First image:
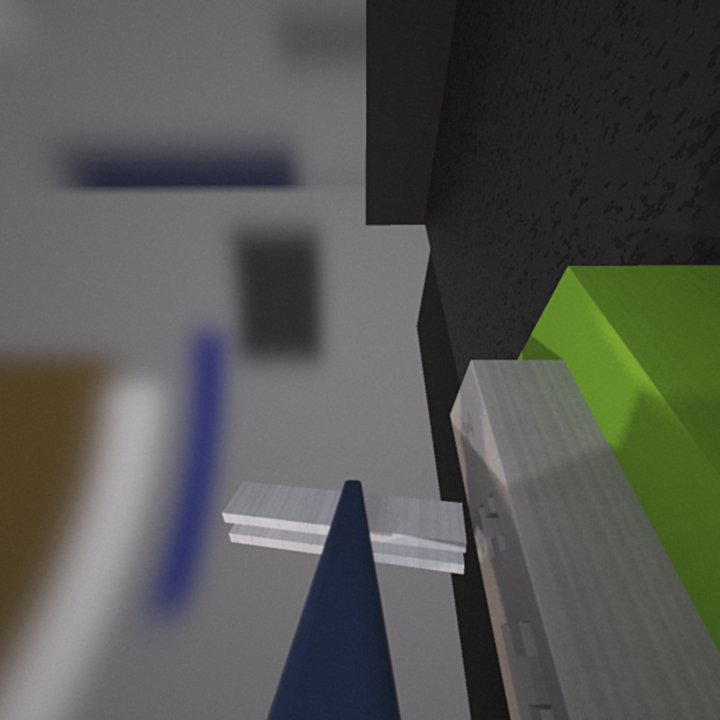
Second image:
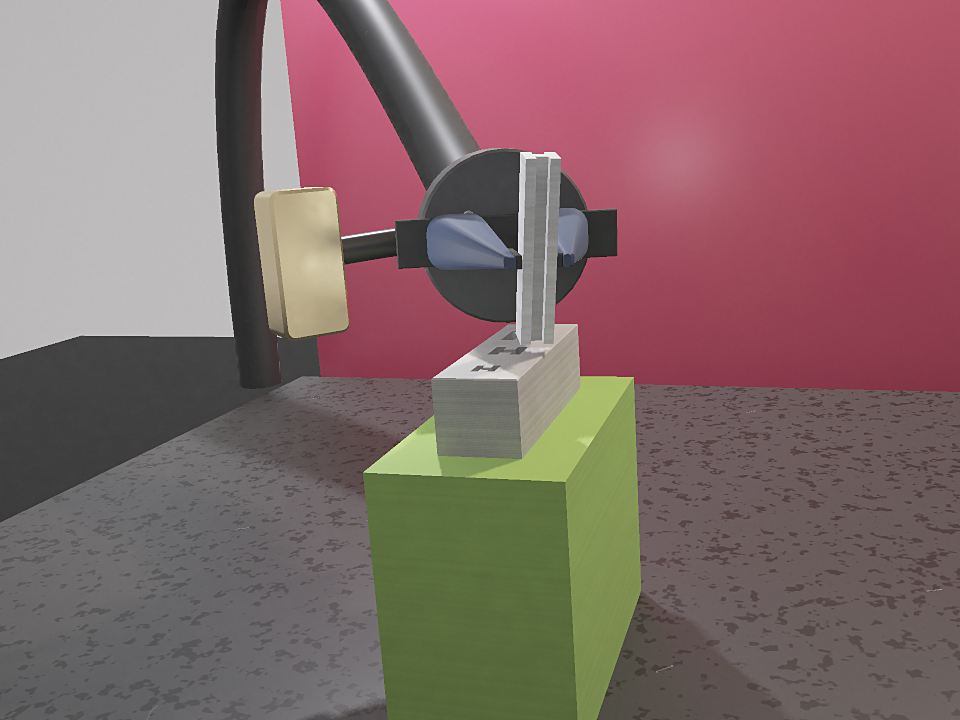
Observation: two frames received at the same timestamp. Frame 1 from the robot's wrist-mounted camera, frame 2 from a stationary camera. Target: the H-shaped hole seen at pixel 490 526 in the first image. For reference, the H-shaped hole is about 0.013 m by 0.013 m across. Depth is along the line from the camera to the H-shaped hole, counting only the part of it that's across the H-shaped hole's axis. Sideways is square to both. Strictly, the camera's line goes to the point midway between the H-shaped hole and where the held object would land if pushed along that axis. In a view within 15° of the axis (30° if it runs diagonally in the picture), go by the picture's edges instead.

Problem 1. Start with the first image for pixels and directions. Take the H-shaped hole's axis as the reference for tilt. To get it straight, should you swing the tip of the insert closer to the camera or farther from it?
farther
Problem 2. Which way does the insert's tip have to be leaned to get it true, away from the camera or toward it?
Away
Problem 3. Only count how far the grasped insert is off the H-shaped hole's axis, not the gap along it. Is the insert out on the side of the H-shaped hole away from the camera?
Yes
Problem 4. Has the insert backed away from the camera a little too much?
Yes
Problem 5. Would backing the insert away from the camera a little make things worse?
Yes
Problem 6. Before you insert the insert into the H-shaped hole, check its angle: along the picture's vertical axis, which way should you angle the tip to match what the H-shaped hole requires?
Up
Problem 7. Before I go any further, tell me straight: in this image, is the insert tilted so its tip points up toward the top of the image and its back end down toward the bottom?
No
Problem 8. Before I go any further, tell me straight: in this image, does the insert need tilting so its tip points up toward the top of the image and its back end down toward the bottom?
Yes
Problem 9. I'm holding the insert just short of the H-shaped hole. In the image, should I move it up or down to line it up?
up
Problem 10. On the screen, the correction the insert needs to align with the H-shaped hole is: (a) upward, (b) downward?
(a) upward
